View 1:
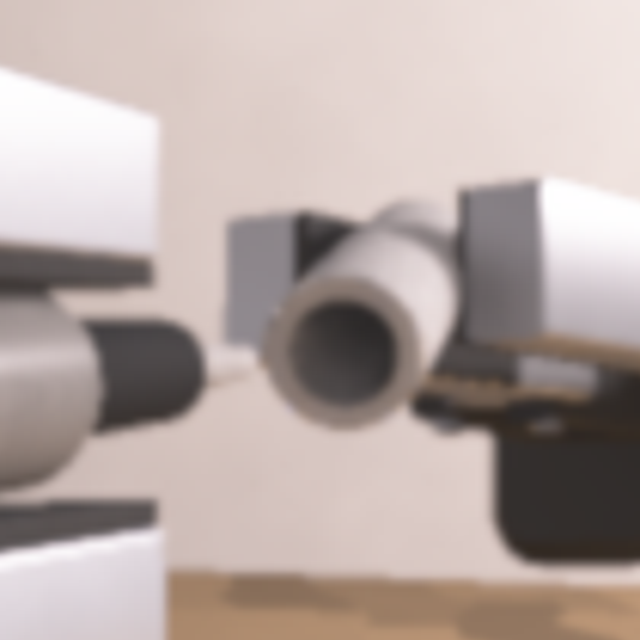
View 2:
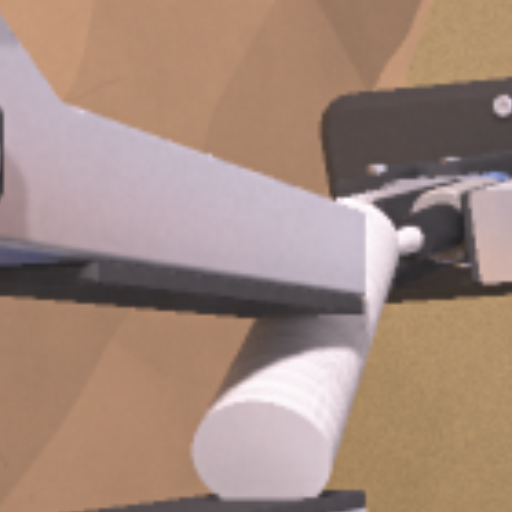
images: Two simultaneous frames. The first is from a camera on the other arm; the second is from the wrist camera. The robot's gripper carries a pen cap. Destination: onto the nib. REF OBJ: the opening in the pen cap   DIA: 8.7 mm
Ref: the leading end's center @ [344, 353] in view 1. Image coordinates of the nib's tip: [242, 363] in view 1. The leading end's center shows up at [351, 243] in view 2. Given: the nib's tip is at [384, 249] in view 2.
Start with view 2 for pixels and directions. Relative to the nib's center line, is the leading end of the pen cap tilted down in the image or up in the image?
Up
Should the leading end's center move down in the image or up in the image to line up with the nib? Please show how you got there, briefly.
Leading end at [351, 243], nib at [384, 249]
Gap along the axis ≈ 11.7 mm
Pushed straight on, it lands at [383, 232]
Its miss has a component of 16.2 px up in the image
Scale that way ≈ 7.21 px/mm
Offset = 16.2 / 7.21 = 2.2 mm
Answer: Down
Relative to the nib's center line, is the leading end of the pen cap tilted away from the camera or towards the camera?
Away
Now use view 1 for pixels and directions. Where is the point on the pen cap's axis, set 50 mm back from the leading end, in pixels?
[415, 260]
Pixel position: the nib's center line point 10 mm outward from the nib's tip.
[306, 356]
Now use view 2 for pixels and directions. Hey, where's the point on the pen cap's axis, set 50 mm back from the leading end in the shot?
[263, 455]
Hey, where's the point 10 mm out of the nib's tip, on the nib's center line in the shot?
[358, 259]
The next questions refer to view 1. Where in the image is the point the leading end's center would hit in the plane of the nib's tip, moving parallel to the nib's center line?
[271, 360]
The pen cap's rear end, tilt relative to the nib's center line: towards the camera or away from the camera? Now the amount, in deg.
Away, 16°
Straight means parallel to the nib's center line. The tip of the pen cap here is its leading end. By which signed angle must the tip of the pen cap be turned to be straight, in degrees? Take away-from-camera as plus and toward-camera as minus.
+16°
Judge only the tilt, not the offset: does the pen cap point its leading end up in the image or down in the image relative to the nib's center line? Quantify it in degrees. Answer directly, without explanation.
Down, 10°
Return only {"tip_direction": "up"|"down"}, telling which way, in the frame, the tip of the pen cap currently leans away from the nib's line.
{"tip_direction": "down"}
